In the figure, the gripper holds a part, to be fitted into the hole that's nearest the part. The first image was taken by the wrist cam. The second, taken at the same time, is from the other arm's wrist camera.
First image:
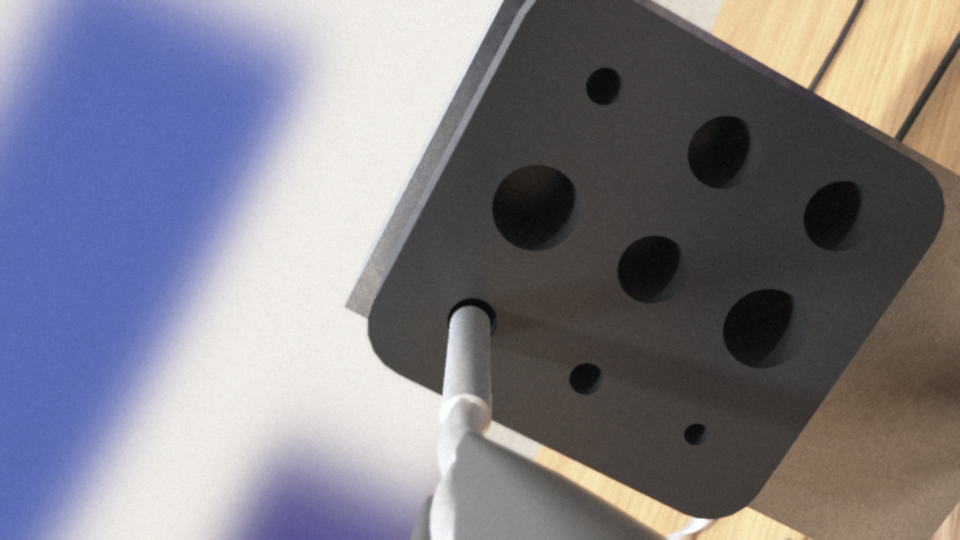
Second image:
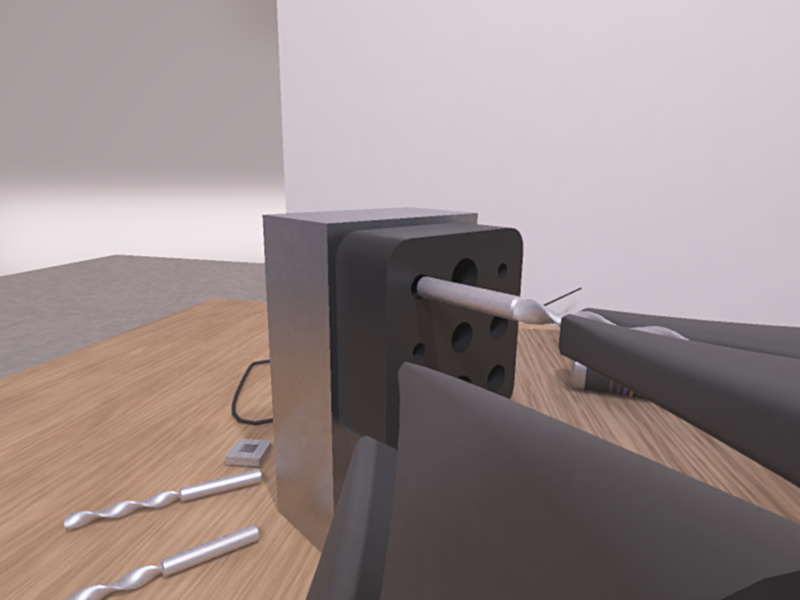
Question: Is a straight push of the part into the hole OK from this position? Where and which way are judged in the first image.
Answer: Yes. It's lined up and straight, so push it straight in.
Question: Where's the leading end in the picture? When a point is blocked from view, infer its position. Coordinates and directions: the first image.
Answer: [470, 323]
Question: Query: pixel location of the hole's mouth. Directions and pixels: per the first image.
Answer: [472, 321]
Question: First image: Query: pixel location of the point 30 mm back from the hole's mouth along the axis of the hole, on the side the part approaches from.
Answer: [469, 409]
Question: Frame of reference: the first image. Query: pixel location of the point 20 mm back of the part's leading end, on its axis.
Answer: [467, 378]
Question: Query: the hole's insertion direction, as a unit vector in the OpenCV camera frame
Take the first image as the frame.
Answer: [0.00, -0.29, 0.96]
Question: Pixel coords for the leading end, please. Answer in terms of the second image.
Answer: [423, 286]
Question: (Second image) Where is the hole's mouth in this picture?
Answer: [420, 287]
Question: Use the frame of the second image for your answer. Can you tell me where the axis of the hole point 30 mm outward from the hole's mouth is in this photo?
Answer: [508, 308]
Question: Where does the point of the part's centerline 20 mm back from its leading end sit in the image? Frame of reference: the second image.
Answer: [479, 299]
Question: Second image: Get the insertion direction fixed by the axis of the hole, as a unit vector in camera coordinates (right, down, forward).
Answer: [-0.67, -0.18, 0.72]
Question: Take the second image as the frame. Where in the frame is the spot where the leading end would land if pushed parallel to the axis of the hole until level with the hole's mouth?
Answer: [420, 285]
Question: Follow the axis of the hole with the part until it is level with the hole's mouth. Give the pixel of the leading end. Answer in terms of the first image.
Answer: [470, 321]
